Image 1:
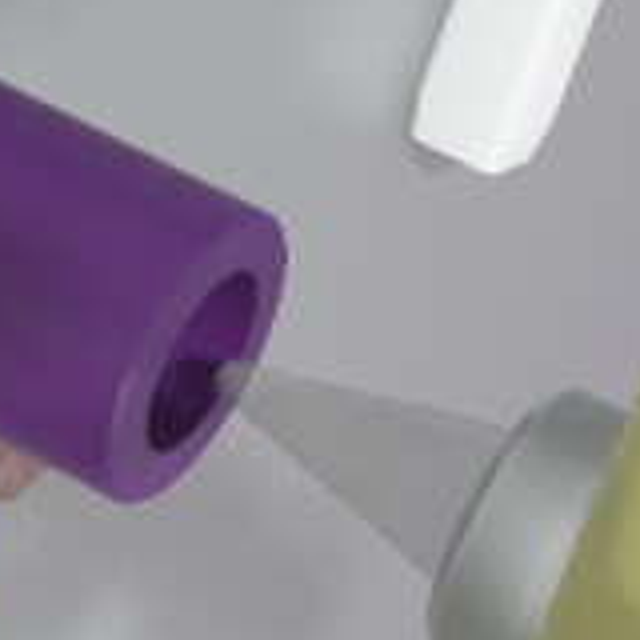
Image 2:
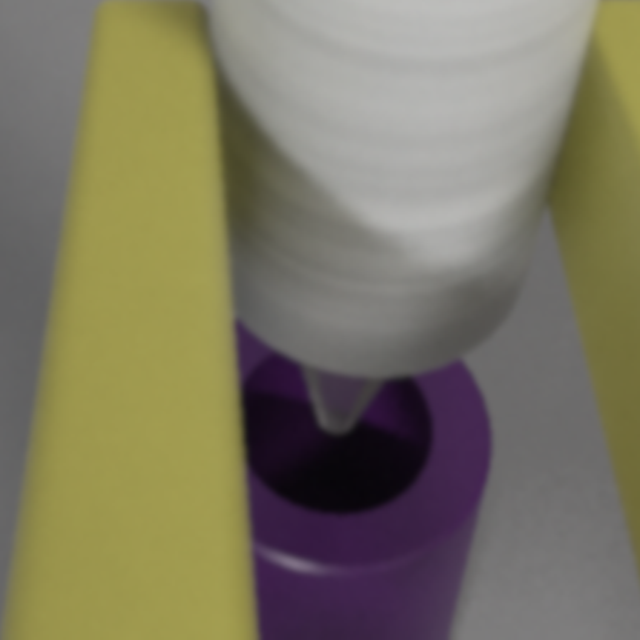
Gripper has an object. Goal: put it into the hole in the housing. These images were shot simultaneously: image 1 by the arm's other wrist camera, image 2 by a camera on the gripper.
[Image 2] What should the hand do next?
Shift the object 1 mm away from the viewer. Then push it straight in.
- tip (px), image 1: [225, 375]
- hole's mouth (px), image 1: [203, 361]
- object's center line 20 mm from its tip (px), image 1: [490, 512]
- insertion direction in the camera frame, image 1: [-0.89, -0.43, 0.17]
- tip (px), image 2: [336, 416]
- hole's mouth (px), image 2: [333, 423]
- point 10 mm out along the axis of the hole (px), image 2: [344, 342]
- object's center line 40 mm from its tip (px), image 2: [394, 32]
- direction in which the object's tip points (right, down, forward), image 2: [-0.01, 0.70, 0.71]
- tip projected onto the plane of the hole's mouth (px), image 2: [334, 432]
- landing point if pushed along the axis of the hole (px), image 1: [199, 362]
